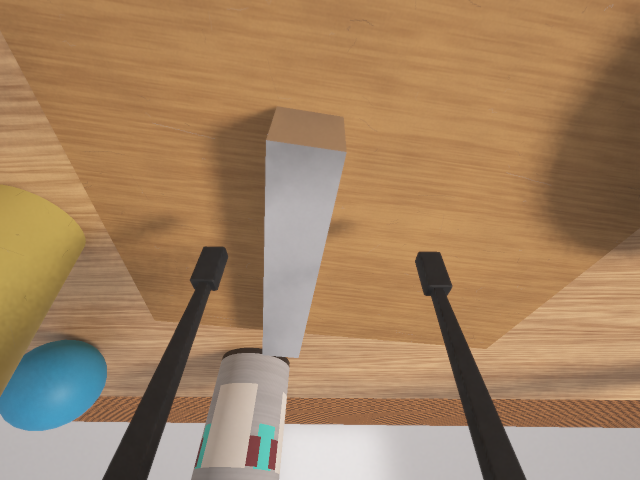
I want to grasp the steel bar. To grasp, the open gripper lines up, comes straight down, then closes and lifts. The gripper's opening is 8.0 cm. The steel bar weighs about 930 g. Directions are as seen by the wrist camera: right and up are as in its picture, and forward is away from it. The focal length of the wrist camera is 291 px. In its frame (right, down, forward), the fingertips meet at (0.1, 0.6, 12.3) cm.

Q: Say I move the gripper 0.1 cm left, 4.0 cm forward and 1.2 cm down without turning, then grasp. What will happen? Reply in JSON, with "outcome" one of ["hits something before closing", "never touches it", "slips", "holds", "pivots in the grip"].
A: {"outcome": "holds"}
